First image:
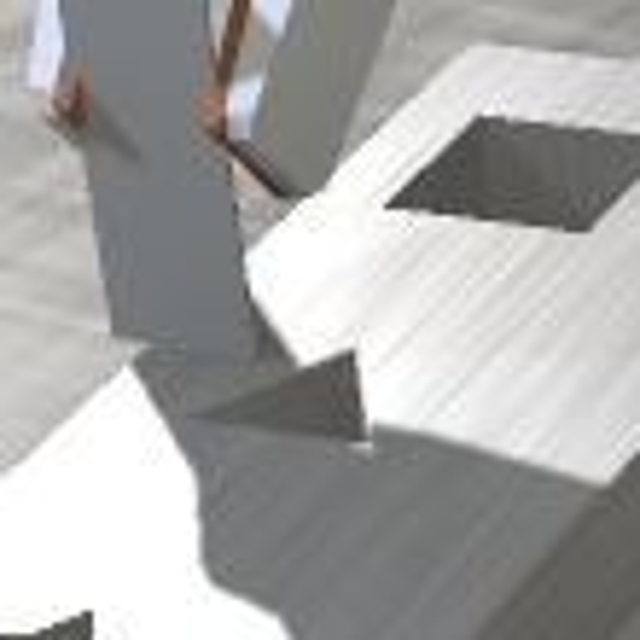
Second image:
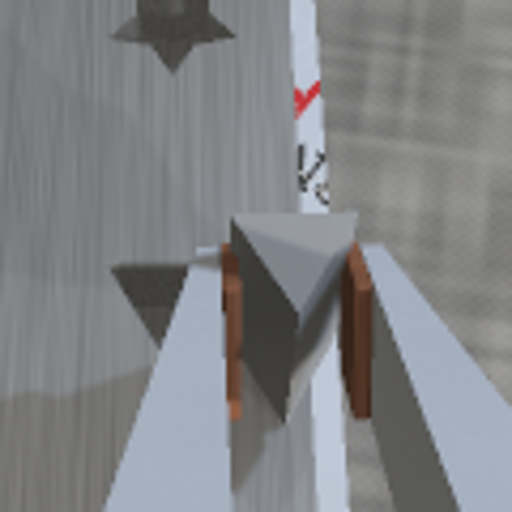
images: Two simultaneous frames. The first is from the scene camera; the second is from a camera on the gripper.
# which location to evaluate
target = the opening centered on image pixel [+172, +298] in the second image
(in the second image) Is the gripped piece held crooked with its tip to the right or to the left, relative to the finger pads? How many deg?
0 degrees

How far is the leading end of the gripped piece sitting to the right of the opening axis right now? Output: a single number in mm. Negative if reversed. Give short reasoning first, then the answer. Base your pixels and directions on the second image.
Tip at [282, 366], opening at [172, 298]
Gap along the axis ≈ 0.1 mm
Pushed straight in, it lands at [282, 366]
Its miss has a component of 111.7 px to the right
Scale that way ≈ 6.92 px/mm
Offset = 111.7 / 6.92 = 16.1 mm
Answer: +16.1

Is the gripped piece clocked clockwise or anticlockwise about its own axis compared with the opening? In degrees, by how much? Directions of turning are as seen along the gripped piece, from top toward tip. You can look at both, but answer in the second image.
0 degrees

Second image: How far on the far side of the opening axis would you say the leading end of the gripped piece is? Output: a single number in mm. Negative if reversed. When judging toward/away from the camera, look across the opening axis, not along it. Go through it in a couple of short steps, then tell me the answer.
The second image: tip at [282, 366], opening at [172, 298]
The first image: tip at [206, 328], opening at [300, 402]
Let g be the gap along the axis, d the offset away from the second image's camera, and s the offset to the right in the second image
s ≈ 16.2 mm
In the second image it looks -10.6 mm out along the axis: 0.44 g + 0.9 d - 0.08 s = -10.6
In the first image it looks 8.0 mm out along the axis: 0.89 g - 0.38 d + 0.24 s = 8.0
Solving: g = 0.2 mm, d = -10.4 mm
Answer: -10.4
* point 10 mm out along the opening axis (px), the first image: [287, 304]
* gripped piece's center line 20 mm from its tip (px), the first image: [176, 133]
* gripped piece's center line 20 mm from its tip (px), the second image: [289, 305]
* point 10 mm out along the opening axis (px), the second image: [170, 267]
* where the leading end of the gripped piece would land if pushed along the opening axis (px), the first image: [206, 329]

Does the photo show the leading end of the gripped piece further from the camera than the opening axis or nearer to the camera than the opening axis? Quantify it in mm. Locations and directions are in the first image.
further, 17.5 mm

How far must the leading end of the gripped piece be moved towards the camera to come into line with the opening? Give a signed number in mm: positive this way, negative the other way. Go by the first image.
+17.5
